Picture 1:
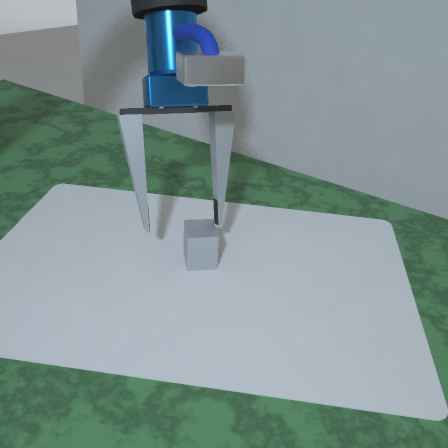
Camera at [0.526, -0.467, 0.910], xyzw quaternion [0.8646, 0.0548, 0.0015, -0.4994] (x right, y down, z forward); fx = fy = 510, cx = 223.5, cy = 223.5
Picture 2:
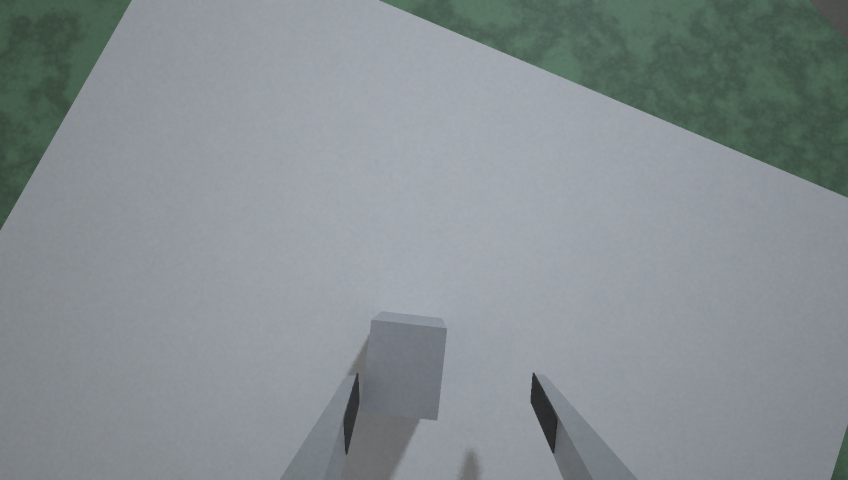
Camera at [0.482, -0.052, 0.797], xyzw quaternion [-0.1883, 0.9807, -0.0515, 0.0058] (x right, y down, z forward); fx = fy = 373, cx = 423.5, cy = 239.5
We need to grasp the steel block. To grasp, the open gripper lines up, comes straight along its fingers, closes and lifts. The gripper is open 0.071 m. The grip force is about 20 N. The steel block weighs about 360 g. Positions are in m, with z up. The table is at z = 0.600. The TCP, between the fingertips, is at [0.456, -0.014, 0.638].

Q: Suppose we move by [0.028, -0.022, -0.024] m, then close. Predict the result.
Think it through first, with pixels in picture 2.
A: Open fingertips: [332, 306] and [478, 306]
Their height above the table: 0.014 m
Way in: clear.
The fingers overlap it by 0.030 m from their tips.
Width at the pads: 0.031 m
Once gripped, the pads press on it head-on.
Weight: about 360 g
Center of mass: [405, 358]
The pads can hold that.
Answer: It's held firmly, and lifts cleanly.

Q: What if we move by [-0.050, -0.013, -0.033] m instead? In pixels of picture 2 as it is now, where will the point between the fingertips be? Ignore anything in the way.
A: [543, 380]

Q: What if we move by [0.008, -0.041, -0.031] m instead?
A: [456, 285]

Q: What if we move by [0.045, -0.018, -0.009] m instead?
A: [363, 304]

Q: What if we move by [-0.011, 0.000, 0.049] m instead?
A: [493, 453]

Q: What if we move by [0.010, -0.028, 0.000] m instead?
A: [446, 314]

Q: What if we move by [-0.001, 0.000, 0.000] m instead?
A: [448, 388]
